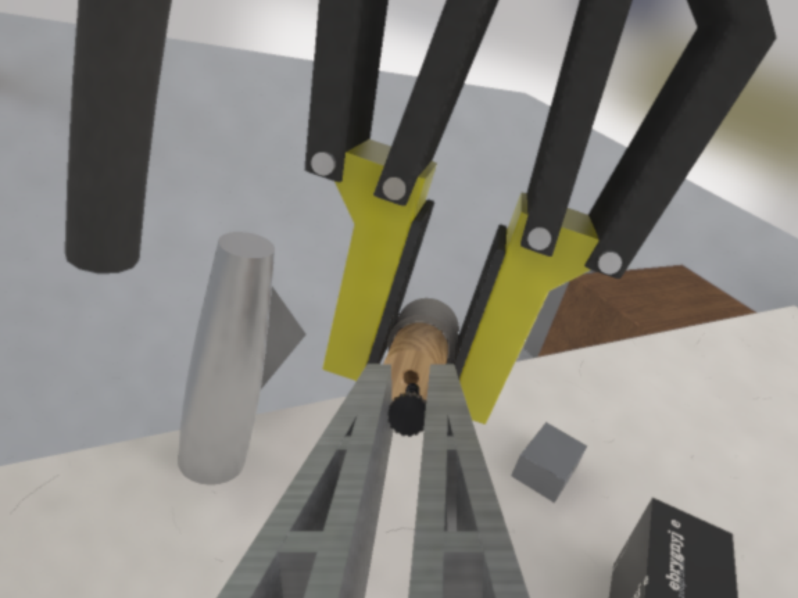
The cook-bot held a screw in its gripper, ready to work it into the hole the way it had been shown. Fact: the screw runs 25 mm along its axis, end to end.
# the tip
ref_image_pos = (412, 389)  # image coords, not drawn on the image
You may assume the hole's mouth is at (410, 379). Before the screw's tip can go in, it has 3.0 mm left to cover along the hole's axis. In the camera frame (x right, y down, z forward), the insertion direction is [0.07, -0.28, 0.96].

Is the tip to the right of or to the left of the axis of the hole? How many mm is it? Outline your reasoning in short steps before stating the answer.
Tip at (412, 389), hole at (410, 379)
Gap along the axis ≈ 3.0 mm
Pushed straight in, it lands at (414, 383)
Its miss has a component of 5.6 px to the right
Scale that way ≈ 4.76 px/mm
Offset = 5.6 / 4.76 = 1.2 mm
Answer: right, 1.2 mm
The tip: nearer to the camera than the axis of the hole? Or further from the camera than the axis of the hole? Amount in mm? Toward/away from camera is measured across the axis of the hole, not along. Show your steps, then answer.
Tip at (412, 389), hole at (410, 379)
Gap along the axis ≈ 3.0 mm
Pushed straight in, it lands at (414, 383)
Its miss has a component of 2.5 px further from the camera
Scale that way ≈ 4.33 px/mm
Offset = 2.5 / 4.33 = 0.6 mm
Answer: further, 0.6 mm
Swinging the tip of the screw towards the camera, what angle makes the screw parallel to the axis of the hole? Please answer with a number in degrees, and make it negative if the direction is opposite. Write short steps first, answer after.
If it were straight, the screw would be seen about 27° from end-on
It's seen about 10° from end-on
Its rear end leans 27 - 10 = 17° nearer to the camera, so its tip points further from the camera
Answer: 17
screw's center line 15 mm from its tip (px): (410, 403)
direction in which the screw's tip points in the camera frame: [-0.04, -0.02, 1.00]
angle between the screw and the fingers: 18°
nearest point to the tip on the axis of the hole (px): (408, 385)
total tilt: 17°
